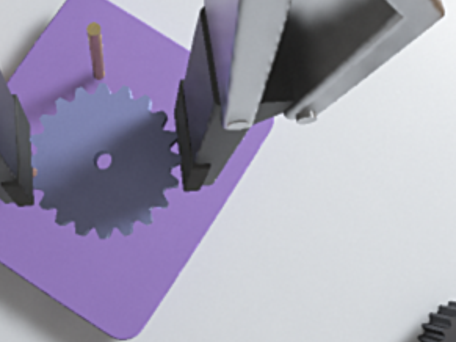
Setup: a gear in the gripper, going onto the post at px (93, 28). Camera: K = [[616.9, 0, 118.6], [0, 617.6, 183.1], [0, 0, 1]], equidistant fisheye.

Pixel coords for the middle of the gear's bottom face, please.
(106, 162)
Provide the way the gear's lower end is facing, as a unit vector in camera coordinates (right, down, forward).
[0.12, 0.08, 0.99]
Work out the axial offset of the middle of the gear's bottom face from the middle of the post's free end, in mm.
13 mm
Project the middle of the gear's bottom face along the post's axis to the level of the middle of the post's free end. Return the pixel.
(106, 167)
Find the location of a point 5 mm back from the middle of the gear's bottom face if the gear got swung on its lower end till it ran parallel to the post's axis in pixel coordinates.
(105, 160)
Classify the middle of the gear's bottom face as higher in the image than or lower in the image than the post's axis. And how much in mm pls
lower, 49 mm
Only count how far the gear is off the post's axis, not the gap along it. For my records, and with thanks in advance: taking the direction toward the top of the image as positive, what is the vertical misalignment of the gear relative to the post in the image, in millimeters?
-49 mm
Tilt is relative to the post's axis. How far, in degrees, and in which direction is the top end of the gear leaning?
7.1° to the left
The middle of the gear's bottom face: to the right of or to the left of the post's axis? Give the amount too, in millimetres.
right, 5 mm
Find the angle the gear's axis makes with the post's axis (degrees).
7.1 deg
